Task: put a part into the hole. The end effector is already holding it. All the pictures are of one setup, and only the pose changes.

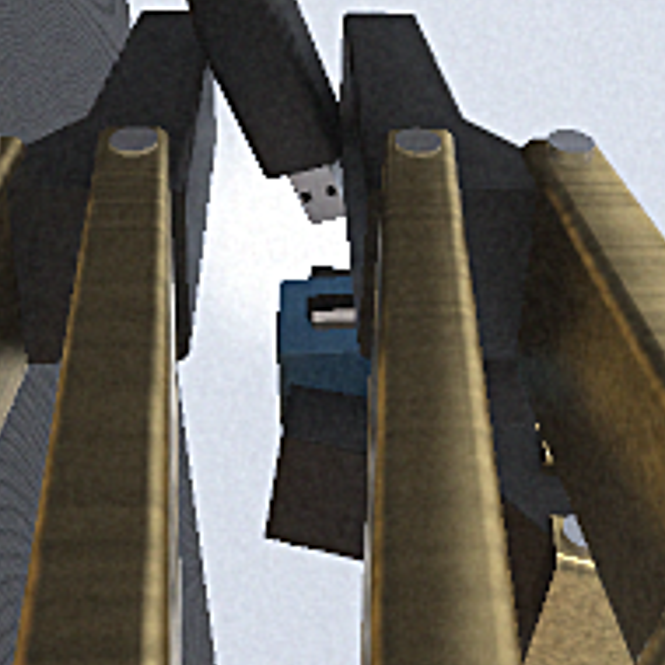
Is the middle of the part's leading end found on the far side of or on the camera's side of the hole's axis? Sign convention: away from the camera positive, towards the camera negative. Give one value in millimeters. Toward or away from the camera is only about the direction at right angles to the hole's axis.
0

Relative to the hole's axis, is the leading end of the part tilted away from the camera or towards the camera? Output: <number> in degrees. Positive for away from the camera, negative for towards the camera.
9.3

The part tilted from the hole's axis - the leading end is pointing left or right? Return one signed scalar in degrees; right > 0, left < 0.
16.9

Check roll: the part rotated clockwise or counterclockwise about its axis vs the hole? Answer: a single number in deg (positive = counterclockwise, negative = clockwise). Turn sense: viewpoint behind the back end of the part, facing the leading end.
-2.4

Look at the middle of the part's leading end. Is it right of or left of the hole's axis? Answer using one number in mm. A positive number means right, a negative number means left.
0

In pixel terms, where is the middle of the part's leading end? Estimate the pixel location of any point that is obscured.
(331, 203)

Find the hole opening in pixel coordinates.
(334, 311)

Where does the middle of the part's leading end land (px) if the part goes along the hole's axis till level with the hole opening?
(334, 310)

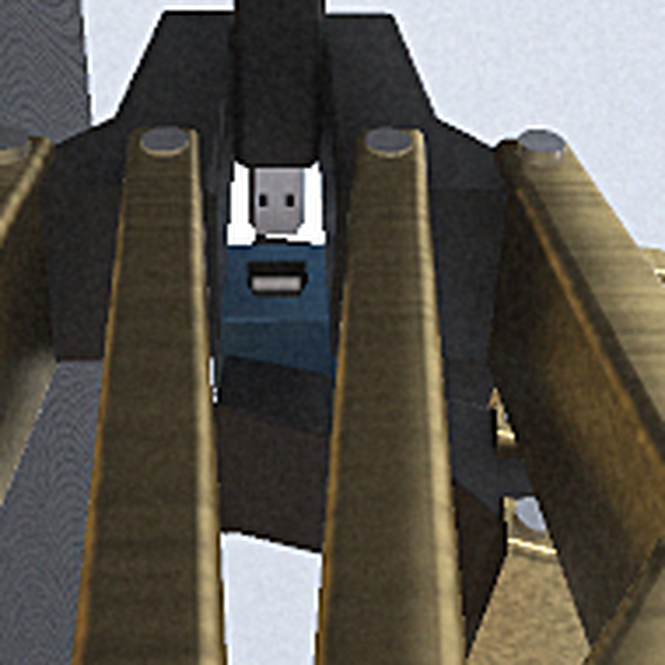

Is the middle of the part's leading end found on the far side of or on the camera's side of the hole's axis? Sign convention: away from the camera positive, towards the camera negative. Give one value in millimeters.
3

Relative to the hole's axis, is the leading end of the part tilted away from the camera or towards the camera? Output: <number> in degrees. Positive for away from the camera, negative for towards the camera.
0.0

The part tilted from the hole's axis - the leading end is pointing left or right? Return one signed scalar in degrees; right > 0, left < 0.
0.0

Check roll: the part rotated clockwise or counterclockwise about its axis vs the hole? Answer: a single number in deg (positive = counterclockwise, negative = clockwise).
-0.9

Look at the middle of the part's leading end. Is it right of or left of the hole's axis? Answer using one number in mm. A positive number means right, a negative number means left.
0

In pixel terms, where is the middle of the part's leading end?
(276, 219)

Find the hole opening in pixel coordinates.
(277, 278)

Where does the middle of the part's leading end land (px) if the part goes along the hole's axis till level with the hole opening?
(275, 265)

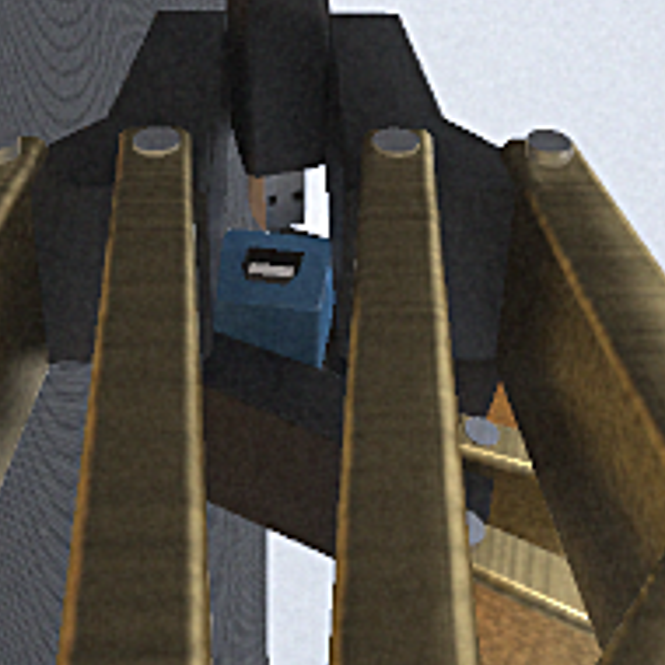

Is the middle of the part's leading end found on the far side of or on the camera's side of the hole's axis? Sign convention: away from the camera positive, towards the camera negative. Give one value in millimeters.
1

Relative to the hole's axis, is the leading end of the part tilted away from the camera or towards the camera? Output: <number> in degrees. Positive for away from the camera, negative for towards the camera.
8.8

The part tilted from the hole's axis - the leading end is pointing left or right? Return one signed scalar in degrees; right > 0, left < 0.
1.1

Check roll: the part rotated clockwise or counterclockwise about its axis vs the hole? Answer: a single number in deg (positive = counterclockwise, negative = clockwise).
23.6

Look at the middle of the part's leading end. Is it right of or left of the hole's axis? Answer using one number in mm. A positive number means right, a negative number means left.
1

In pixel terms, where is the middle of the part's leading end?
(279, 210)

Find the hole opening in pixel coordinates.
(271, 265)

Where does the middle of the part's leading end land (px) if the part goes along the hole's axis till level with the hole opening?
(278, 262)

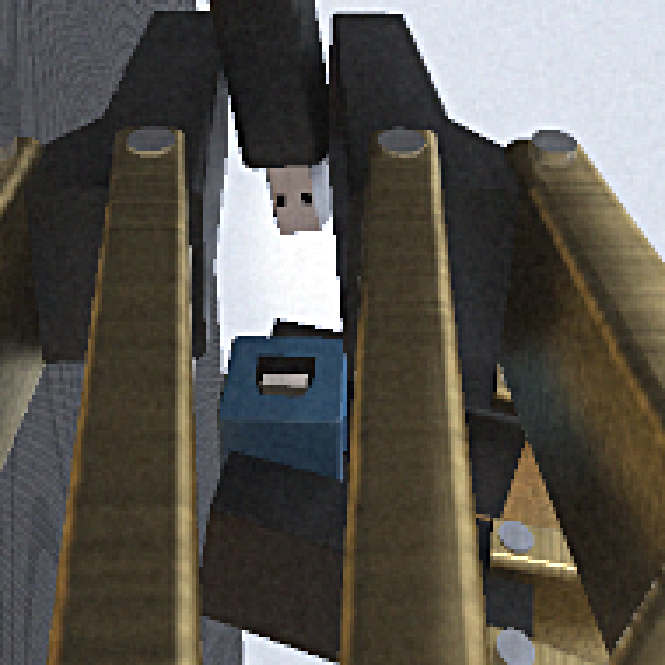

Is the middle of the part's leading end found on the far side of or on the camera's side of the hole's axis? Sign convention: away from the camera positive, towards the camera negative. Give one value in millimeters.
6

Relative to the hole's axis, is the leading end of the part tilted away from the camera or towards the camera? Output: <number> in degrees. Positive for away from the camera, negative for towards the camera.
-1.1

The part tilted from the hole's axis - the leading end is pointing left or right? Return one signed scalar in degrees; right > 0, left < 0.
8.2

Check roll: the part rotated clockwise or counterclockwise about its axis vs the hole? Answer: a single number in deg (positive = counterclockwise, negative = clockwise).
-3.3

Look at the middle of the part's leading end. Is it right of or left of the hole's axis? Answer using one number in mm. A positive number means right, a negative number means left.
3

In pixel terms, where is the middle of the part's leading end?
(303, 218)

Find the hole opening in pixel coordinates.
(284, 375)

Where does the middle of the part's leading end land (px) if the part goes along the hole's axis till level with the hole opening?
(305, 344)

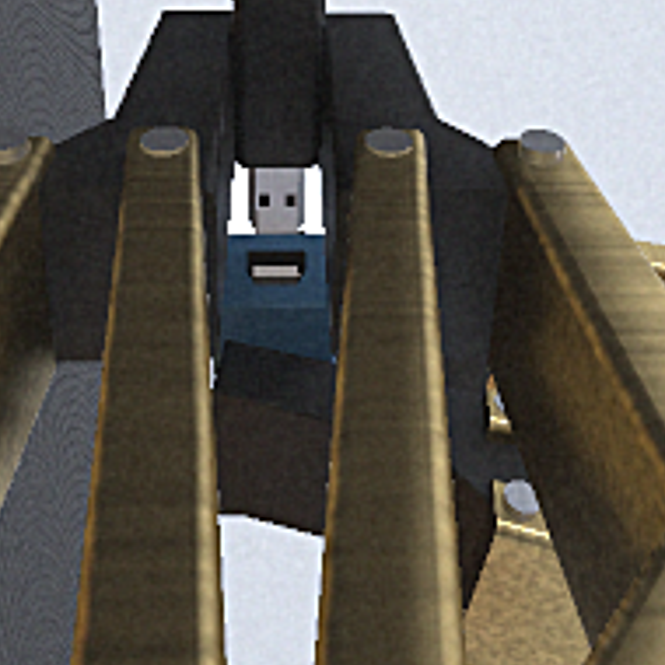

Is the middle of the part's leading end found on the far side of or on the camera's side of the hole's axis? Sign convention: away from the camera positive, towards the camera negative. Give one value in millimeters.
0

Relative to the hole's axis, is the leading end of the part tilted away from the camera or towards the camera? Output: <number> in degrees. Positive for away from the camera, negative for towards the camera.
0.4

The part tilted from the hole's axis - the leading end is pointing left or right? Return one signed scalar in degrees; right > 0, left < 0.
0.3

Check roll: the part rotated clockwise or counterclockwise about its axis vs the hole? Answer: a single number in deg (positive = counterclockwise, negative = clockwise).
0.0

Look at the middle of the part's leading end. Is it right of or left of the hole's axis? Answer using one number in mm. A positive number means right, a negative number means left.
0

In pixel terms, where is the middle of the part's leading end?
(277, 219)

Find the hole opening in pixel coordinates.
(276, 266)

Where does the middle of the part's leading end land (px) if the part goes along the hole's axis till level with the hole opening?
(276, 267)

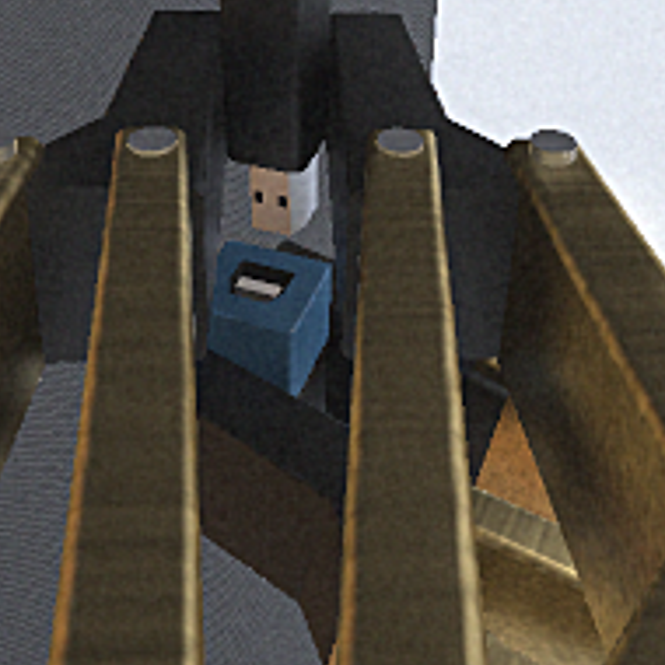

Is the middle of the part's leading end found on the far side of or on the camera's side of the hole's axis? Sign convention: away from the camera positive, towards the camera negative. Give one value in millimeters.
1

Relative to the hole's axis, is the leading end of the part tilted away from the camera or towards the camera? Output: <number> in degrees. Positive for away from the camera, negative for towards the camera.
2.6

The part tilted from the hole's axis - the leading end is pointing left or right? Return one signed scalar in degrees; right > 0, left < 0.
1.9

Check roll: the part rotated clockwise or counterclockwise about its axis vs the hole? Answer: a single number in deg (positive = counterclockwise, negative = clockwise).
0.7

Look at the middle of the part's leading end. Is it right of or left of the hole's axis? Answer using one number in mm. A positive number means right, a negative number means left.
3

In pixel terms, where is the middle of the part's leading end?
(280, 217)

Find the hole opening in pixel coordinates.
(258, 281)

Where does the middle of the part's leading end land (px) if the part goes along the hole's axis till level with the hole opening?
(279, 279)

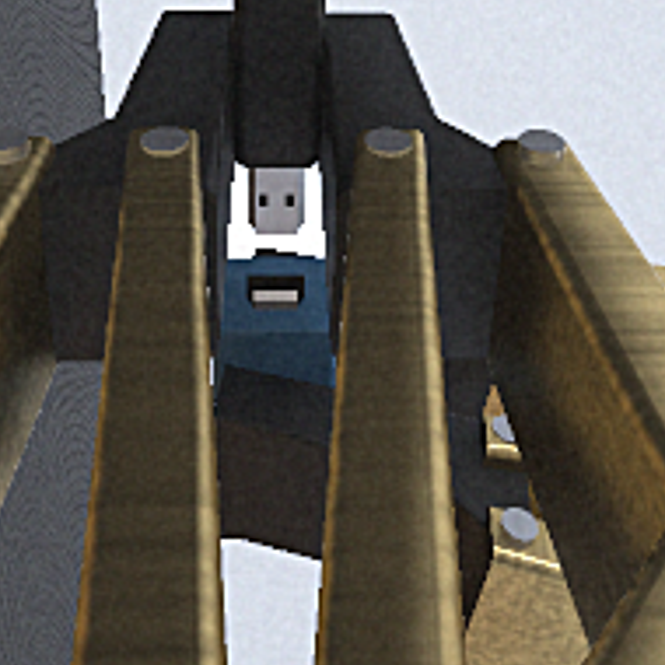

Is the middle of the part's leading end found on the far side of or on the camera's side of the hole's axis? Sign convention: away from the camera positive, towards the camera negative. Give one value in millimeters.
0

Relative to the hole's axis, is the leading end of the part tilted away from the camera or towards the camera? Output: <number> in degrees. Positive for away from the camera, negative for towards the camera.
0.0

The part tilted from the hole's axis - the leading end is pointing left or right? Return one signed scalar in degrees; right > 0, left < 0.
0.0

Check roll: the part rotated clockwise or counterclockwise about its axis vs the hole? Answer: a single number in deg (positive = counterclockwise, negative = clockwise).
0.0

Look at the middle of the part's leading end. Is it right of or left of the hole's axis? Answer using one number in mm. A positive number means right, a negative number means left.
0

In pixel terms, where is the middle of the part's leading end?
(276, 219)

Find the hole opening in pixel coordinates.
(275, 291)

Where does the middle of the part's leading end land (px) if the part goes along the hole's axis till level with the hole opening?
(275, 291)
